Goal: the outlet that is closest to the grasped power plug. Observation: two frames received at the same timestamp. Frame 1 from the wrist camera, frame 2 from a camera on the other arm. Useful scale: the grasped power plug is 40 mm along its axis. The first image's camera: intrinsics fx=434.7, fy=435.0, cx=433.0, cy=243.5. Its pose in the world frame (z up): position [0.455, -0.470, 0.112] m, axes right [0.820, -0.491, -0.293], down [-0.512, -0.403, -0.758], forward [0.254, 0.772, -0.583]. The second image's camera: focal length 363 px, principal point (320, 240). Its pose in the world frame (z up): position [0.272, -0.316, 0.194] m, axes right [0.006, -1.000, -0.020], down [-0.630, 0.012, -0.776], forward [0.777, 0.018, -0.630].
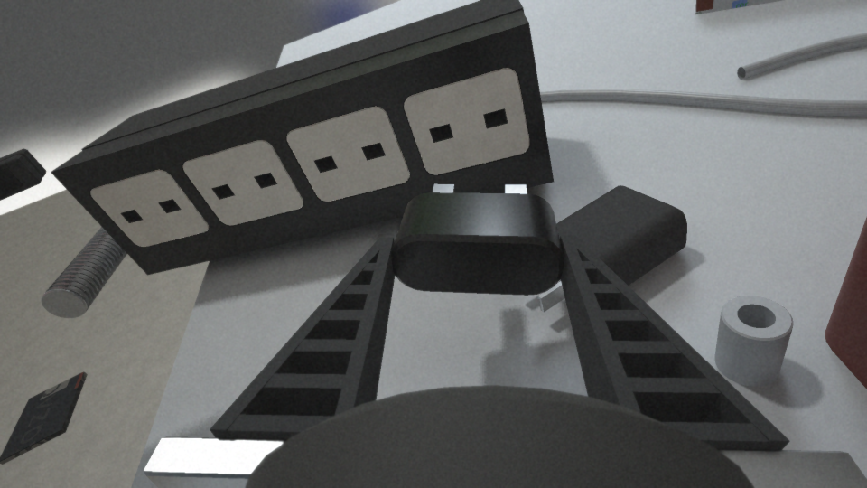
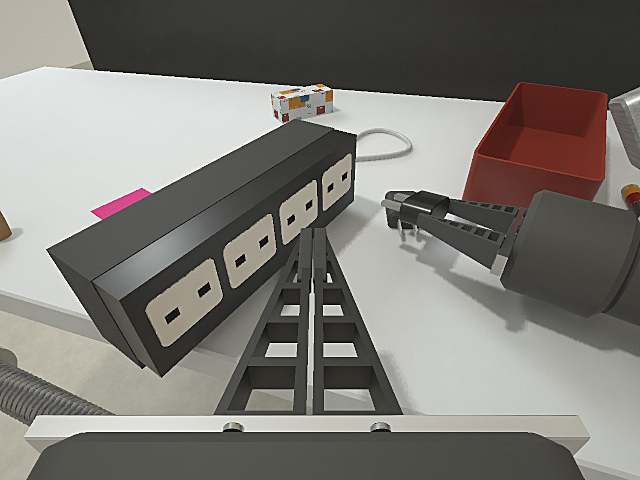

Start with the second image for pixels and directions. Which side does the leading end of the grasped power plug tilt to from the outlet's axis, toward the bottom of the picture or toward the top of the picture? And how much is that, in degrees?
2 deg down
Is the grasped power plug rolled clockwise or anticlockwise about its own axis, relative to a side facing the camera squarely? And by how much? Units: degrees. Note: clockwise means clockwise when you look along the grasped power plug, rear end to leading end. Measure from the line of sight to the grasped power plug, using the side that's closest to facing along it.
19 deg anticlockwise
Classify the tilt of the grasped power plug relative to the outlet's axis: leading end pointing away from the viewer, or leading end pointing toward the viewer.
Away
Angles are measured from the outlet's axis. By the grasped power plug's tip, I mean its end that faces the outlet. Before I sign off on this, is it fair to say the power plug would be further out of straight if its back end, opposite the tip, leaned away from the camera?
No
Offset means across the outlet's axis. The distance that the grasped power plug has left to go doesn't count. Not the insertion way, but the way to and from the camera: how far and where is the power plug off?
3 mm too far from the camera
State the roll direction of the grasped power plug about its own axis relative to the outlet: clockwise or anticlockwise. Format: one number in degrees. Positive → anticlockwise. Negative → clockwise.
-14
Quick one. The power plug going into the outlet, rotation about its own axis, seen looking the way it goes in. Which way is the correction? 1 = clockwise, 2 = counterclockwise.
2
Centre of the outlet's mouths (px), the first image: (468, 126)
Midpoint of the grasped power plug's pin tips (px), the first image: (479, 189)
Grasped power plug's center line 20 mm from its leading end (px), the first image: (477, 223)
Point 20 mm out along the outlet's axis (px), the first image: (469, 149)
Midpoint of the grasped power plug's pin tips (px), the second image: (389, 199)
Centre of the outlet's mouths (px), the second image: (337, 182)
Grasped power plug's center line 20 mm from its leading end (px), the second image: (413, 205)
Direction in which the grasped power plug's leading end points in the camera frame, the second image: [-0.80, -0.31, 0.52]
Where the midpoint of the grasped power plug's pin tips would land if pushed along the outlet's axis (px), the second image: (339, 183)
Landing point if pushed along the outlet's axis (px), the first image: (475, 129)
